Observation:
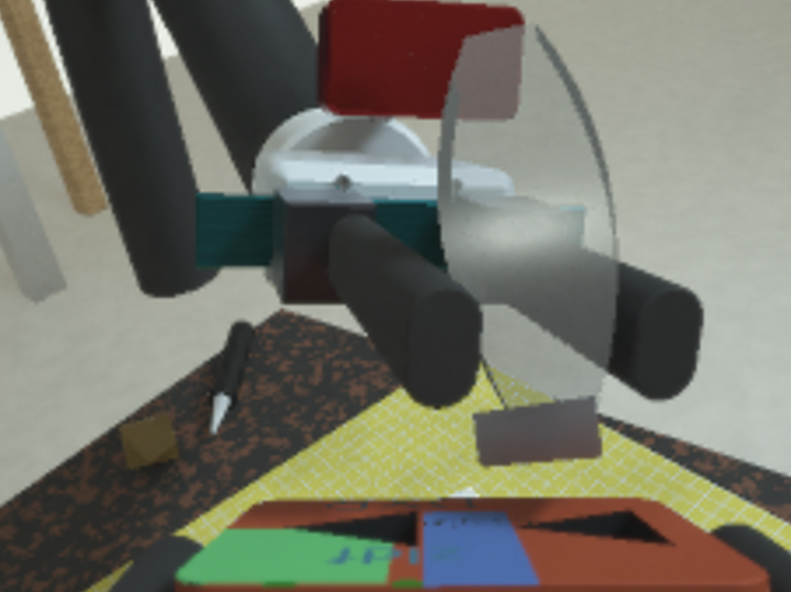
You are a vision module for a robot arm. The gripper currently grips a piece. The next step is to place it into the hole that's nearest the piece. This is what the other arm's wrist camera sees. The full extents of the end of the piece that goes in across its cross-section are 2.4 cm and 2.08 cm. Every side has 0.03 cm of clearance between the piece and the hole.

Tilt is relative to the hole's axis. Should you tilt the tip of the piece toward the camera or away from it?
away
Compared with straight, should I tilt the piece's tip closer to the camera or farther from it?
Farther from the camera.
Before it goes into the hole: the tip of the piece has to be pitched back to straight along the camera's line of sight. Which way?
Away from the lens
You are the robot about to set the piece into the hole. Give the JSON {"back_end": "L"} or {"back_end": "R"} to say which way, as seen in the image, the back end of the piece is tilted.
{"back_end": "L"}
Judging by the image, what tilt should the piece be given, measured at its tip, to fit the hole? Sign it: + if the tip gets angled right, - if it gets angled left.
-6°
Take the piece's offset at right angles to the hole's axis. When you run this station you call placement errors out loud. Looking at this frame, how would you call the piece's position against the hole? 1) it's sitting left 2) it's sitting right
1
